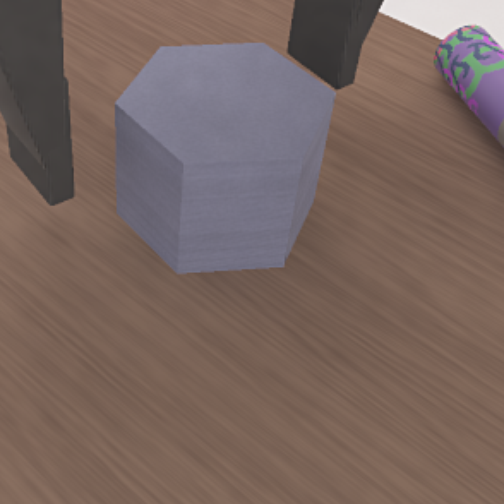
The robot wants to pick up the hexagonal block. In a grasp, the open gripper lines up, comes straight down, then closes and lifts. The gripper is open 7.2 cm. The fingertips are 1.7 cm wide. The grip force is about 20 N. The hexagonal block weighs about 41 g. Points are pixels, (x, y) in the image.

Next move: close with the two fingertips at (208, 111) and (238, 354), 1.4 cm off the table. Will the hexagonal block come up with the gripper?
No
